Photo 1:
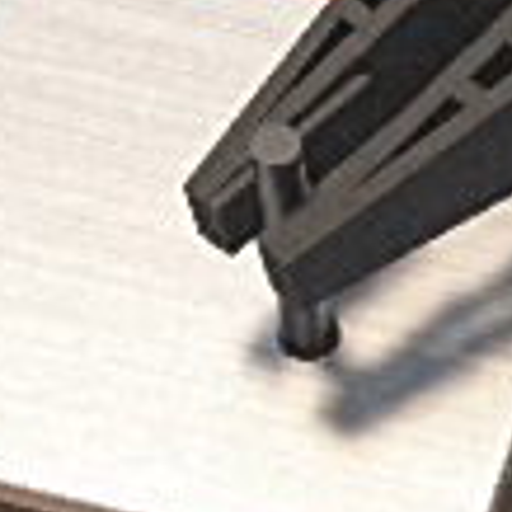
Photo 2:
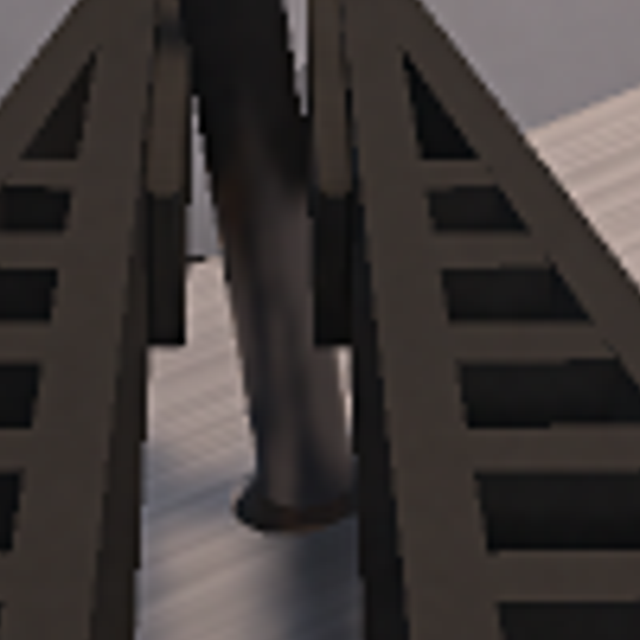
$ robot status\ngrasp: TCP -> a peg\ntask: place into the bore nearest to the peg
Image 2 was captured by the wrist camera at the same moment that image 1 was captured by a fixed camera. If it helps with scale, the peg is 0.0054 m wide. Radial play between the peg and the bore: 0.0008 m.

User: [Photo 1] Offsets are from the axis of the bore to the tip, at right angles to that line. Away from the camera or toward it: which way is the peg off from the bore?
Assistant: away

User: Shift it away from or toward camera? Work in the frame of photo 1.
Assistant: Toward
